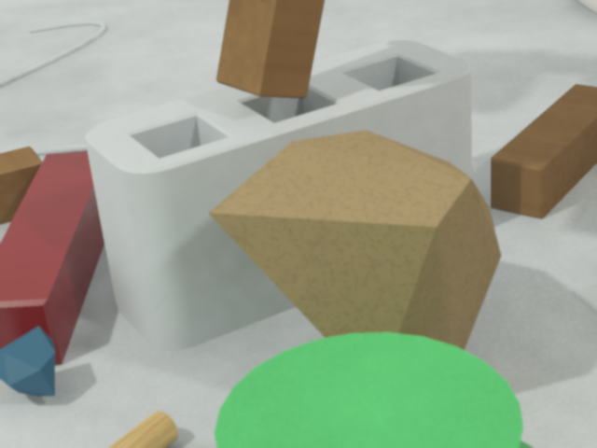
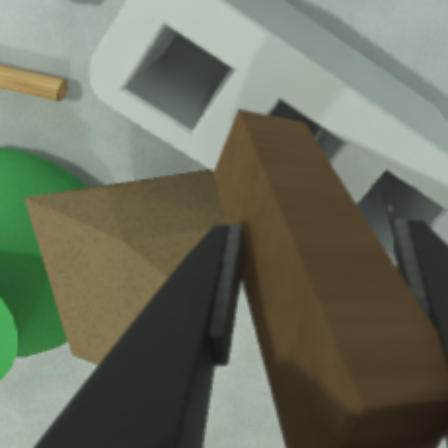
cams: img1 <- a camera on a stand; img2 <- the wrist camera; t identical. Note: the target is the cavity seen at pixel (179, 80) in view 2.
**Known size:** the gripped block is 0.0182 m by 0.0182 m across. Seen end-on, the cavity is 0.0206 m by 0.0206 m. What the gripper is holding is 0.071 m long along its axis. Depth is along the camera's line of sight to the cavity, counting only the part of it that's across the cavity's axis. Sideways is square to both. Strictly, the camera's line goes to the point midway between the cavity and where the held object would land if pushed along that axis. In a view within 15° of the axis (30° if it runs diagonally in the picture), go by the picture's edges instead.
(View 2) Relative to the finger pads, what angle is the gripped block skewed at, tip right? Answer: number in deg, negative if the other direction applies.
-18.8
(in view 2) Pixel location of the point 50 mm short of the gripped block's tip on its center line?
(330, 310)
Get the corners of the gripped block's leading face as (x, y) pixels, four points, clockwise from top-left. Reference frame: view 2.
(239, 110), (300, 123), (276, 177), (216, 168)
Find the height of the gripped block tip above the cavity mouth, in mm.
6 mm
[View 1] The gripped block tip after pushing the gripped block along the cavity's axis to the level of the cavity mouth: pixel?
(262, 110)
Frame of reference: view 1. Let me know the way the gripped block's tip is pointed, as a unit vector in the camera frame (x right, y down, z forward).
[-0.18, 0.95, 0.24]
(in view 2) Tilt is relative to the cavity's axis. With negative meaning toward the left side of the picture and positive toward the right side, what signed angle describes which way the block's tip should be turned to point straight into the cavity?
+20.7°
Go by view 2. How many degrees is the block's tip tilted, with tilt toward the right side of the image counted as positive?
-20.7°
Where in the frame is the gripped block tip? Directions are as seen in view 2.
(259, 145)
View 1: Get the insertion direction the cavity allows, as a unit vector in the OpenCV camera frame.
[0.08, 0.88, 0.47]
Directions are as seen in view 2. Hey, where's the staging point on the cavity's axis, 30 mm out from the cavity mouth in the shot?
(139, 127)
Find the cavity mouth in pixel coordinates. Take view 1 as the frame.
(179, 134)
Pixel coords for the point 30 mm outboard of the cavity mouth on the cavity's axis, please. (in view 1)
(163, 27)
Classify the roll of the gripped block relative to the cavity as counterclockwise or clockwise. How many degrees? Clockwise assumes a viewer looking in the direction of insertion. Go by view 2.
Counterclockwise, 13.2 degrees
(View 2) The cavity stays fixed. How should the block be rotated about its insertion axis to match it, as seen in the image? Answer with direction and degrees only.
clockwise 13.2 degrees
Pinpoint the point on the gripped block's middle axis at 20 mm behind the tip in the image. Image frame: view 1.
(273, 19)
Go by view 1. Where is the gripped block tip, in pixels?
(260, 91)
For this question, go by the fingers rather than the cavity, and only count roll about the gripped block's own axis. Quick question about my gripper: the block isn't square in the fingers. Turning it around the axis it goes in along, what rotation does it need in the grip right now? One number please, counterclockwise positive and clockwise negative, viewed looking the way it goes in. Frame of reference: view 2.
25.2°
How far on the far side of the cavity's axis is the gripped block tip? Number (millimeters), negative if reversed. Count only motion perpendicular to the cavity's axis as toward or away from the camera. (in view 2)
5
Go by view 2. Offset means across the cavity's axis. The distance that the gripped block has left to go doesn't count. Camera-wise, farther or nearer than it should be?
Farther
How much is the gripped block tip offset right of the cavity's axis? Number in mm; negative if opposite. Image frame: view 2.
25
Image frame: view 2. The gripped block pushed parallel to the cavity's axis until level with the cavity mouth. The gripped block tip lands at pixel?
(261, 136)
